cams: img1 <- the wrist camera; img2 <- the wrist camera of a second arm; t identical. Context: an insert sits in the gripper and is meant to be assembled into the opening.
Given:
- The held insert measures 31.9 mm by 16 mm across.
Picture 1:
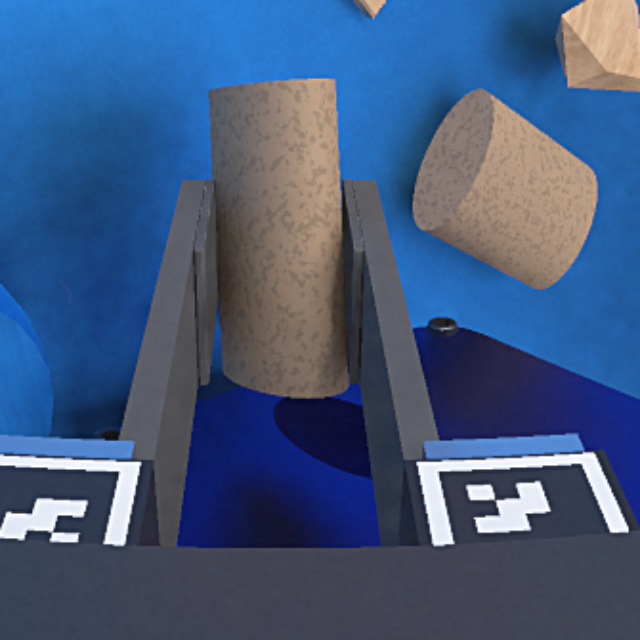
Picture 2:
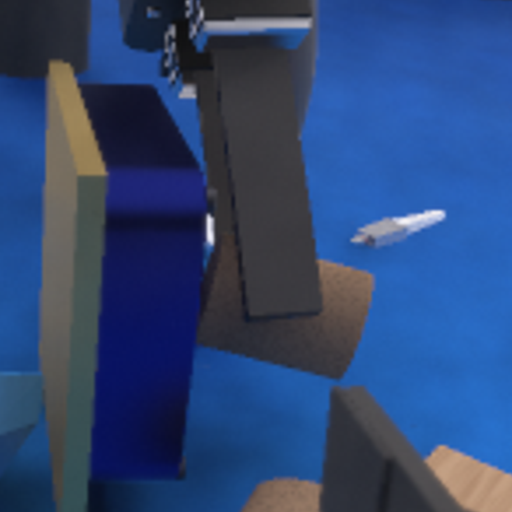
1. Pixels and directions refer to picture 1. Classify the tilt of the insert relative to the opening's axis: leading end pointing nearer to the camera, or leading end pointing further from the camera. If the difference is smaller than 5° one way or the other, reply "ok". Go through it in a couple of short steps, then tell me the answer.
If it were straight, the insert would be seen about 63° from end-on
It's seen about 77° from end-on
Its tail end leans 77 - 63 = 14° further from the camera, so its leading end points nearer to the camera
Answer: nearer
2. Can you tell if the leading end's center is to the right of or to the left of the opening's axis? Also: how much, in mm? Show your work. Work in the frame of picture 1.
Leading end at (282, 375), opening at (346, 434)
Gap along the axis ≈ 15.6 mm
Pushed straight in, it lands at (283, 460)
Its miss has a component of 62.7 px to the left
Scale that way ≈ 6.11 px/mm
Offset = 62.7 / 6.11 = 10.3 mm
Answer: left, 10.3 mm
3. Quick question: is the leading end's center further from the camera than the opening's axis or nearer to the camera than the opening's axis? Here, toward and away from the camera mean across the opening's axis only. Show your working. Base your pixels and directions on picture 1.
Picture 1: leading end at (282, 375), opening at (346, 434)
Picture 2: leading end at (205, 288), opening at (156, 311)
Let g be the gap along the axis, d the offset away from picture 1's camera, and s the offset to the right in picture 1
s ≈ -10.3 mm
In picture 1 it looks 9.0 mm out along the axis: 0.86 g + 0.5 d + 0.02 s = 9.0
In picture 2 it looks -6.3 mm across the axis (down is positive): 0.98 d - 0.19 s = -6.3
Solving: g = 15.6 mm, d = -8.4 mm
Answer: nearer
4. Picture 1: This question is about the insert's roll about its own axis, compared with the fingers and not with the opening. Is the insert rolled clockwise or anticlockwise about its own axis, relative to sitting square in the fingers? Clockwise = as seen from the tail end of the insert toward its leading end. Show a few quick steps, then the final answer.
Across its leading end, its midline runs from (234, 382) to (328, 368)
Square in the fingers, that would run from (231, 377) to (334, 372)
So it's rolled about 24° anticlockwise
Answer: anticlockwise
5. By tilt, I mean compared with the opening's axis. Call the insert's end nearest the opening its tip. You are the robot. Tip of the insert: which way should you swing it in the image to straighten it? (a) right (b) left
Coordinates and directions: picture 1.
b
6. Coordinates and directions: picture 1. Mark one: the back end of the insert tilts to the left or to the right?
left
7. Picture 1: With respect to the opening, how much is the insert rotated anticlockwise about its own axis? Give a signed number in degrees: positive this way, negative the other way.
-12
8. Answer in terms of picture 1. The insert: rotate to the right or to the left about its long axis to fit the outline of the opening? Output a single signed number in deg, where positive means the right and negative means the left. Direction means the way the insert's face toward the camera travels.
+12
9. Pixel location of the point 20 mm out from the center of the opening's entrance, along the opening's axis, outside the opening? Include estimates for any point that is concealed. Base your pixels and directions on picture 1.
(348, 327)
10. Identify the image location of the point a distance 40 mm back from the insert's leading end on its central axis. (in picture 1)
(270, 116)
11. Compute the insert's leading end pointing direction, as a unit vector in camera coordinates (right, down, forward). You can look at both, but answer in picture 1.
[0.05, 1.00, -0.05]
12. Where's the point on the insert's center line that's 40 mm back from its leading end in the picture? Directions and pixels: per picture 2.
(339, 323)
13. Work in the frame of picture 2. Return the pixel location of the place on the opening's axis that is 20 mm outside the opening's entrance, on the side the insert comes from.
(231, 311)
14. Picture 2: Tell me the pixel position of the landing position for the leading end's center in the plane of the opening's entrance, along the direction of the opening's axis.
(149, 287)
